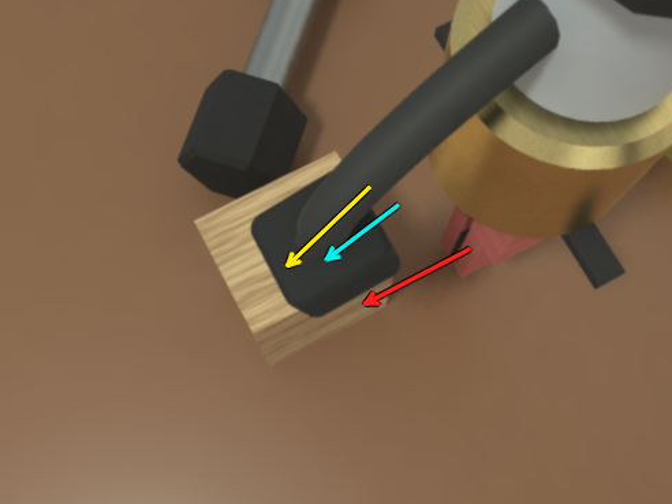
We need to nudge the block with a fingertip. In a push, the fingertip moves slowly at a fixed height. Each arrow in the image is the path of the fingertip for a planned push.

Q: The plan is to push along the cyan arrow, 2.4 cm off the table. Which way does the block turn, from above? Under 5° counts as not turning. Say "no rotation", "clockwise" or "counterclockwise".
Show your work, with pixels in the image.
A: The push goes from [397, 205] to [326, 259].
In the image, it goes mostly left.
The center of mass is at [299, 268]. Projected to the push's height, it's at [301, 277].
The push's line passes through the center of mass.
Pushing left, through the center of mass, slides it with almost no turn.
Answer: no rotation
